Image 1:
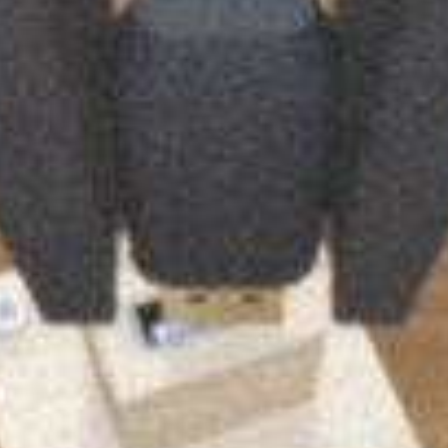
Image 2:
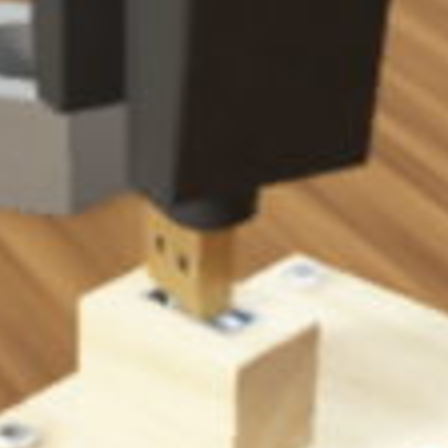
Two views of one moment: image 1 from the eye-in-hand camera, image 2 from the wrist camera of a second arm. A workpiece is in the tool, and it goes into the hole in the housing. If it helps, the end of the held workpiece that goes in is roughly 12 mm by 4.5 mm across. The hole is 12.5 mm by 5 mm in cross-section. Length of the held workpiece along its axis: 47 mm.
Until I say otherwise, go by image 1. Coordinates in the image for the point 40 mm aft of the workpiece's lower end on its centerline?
[223, 57]

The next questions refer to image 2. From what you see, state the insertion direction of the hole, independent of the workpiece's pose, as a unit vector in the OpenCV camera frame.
[-0.05, 0.83, 0.55]

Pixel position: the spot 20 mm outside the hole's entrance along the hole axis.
[203, 139]

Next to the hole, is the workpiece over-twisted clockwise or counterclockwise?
clockwise

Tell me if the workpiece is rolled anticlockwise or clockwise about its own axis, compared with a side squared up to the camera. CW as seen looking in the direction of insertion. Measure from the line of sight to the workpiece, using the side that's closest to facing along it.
Anticlockwise

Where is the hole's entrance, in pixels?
[199, 307]

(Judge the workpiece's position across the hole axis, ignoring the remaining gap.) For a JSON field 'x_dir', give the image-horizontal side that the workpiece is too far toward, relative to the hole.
left

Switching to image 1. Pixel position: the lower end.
[223, 306]

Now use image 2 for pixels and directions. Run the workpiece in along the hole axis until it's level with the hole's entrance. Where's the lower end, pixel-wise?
[188, 296]

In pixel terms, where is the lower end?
[188, 295]

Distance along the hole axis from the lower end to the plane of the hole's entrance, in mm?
0.1 mm

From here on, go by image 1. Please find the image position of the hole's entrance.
[197, 306]

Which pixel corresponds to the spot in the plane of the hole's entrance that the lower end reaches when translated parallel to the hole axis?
[223, 307]

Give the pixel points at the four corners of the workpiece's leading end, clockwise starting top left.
[164, 287], [283, 287], [284, 326], [163, 326]

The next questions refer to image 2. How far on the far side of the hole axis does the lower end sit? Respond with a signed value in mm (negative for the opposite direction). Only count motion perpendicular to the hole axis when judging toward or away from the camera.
2.3

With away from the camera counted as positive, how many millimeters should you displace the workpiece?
-2.3 mm
